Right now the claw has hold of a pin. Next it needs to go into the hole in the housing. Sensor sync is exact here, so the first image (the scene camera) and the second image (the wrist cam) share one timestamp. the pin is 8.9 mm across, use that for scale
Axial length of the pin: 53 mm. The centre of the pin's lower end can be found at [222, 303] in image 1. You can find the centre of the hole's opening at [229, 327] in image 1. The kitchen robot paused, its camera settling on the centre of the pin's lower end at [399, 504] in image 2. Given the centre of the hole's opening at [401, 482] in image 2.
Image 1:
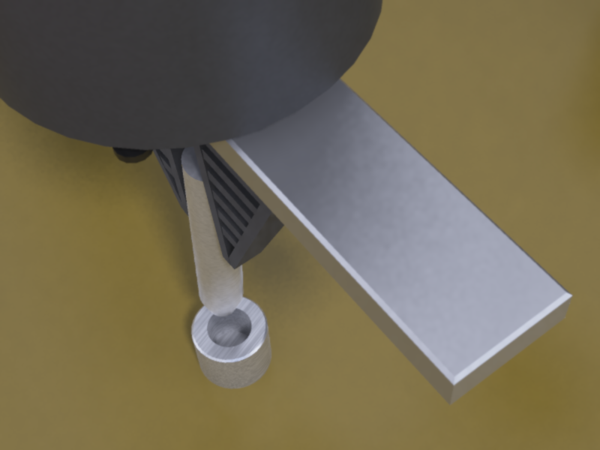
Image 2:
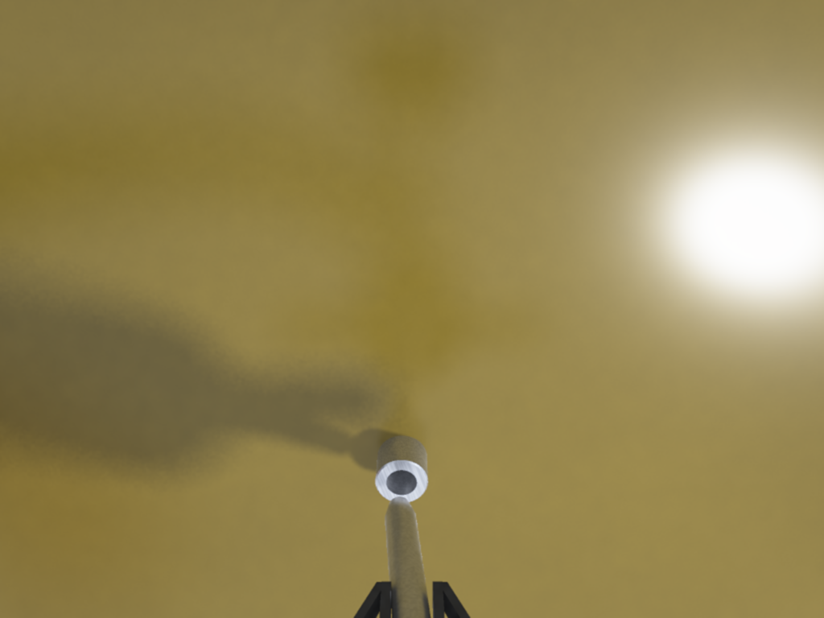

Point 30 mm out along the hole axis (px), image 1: [213, 250]
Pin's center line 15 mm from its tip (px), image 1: [219, 269]
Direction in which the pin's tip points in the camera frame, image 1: [-0.03, 0.50, 0.86]
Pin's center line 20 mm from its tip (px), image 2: [404, 557]
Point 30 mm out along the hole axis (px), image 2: [399, 559]
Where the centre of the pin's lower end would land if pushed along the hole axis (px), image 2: [399, 483]
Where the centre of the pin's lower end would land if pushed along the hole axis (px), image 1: [226, 325]
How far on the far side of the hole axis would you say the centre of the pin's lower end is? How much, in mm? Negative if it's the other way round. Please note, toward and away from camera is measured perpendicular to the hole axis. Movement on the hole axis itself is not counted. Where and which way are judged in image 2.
0
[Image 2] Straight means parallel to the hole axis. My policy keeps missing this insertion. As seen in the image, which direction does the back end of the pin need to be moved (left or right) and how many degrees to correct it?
Left, 5 degrees
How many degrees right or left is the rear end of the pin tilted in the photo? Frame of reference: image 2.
5° right.
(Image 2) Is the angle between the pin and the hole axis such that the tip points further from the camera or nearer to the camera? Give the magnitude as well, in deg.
1 degree further
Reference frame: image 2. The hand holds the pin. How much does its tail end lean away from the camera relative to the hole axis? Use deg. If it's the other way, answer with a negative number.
-1
